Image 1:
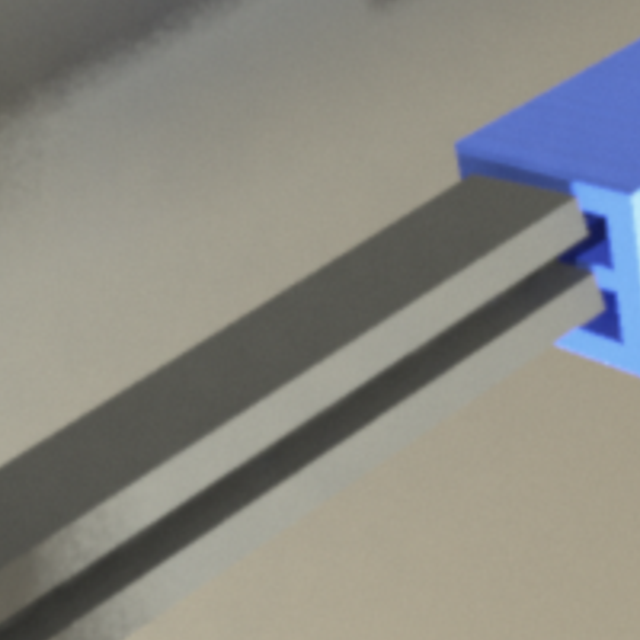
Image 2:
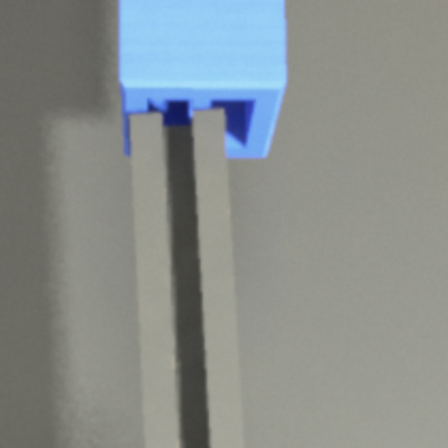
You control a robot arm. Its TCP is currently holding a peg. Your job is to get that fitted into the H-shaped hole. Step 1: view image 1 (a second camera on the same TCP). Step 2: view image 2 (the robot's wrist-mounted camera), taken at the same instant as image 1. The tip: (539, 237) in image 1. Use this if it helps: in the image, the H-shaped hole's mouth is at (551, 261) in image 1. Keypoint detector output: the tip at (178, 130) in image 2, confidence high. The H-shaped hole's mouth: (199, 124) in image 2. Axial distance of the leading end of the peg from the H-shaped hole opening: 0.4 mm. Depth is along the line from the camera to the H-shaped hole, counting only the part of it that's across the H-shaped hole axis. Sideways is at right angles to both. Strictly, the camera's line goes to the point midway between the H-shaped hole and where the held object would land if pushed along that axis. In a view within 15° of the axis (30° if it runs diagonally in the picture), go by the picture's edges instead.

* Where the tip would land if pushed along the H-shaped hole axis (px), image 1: (543, 235)
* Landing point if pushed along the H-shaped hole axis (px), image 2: (178, 126)
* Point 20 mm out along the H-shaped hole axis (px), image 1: (322, 403)

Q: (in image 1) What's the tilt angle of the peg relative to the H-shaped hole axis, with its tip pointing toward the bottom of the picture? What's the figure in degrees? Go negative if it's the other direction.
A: -1

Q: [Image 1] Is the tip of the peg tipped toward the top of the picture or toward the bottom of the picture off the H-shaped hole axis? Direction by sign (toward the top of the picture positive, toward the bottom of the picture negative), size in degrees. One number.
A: +1
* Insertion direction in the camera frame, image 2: [-0.01, -0.99, 0.14]
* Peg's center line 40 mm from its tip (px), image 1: (41, 562)
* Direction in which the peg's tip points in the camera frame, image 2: [-0.05, -0.99, 0.12]
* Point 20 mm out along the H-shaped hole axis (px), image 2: (201, 342)

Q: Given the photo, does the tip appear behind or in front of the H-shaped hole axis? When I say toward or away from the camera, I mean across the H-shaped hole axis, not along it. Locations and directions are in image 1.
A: In front

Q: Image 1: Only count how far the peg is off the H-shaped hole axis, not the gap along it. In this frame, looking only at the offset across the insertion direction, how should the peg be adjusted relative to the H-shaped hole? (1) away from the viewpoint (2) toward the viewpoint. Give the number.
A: 1
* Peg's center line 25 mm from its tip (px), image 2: (192, 404)

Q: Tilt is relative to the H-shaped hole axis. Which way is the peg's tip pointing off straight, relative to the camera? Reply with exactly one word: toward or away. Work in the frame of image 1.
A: toward

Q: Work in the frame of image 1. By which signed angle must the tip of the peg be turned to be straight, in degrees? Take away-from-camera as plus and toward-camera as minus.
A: +2°

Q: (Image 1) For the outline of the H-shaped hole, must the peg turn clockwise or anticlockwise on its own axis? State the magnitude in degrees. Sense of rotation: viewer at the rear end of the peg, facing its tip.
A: Clockwise, 3°

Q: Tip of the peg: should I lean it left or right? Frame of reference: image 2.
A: Right.

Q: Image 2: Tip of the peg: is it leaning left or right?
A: Left.
